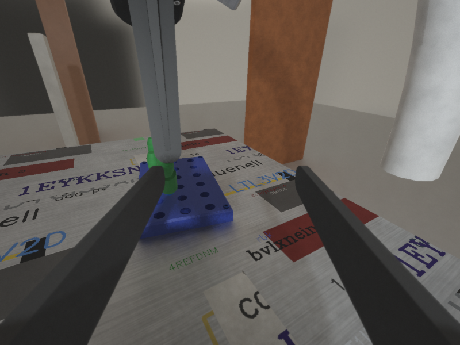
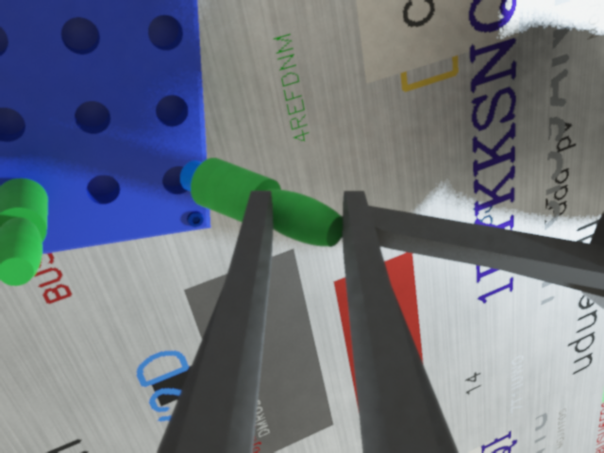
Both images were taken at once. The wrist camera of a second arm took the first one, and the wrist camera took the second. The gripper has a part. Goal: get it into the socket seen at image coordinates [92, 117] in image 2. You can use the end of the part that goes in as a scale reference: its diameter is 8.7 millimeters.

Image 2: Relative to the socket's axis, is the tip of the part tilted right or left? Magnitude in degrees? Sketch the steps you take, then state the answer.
Tip at (191, 174)
30 mm back along its center line: (272, 206)
If it were straight, that would be at (217, 220)
The difference has a component of 59.0 px right
At about 4.08 px/mm, that's 59.0 / 4.08 = 14.5 mm
Its tail end leans asin(14.5 / 30) = 29° that way, so its tip points left
=> Left, 29 deg

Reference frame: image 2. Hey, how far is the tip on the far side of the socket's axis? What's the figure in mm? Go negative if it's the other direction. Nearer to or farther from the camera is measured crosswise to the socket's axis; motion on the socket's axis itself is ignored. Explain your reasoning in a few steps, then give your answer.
Image 2: tip at (191, 174), socket at (92, 117)
Image 1: tip at (169, 191), socket at (182, 197)
Let g be the gap along the axis, d the offset away from image 2's camera, and s the offset to the right in image 2
s ≈ 19.1 mm
In image 2 it looks 19.7 mm out along the axis: 0.28 g + 0.94 d - 0.18 s = 19.7
In image 1 it looks 6.7 mm out along the axis: 0.84 g - 0.18 d - 0.5 s = 6.7
Solving: g = 23.1 mm, d = 17.7 mm
=> 17.7

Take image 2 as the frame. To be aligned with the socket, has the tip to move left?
Yes

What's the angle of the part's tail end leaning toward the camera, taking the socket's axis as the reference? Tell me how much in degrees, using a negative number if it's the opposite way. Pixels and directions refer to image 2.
-10
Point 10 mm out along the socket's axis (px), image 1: (181, 189)
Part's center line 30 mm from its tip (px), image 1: (166, 171)
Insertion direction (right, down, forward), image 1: [-0.02, 0.89, 0.46]
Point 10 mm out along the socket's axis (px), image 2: (95, 127)
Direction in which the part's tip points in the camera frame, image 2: [-0.79, -0.31, 0.53]
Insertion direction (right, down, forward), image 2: [-0.37, -0.43, 0.82]
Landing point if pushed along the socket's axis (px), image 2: (176, 148)
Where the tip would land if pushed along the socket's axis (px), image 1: (172, 213)
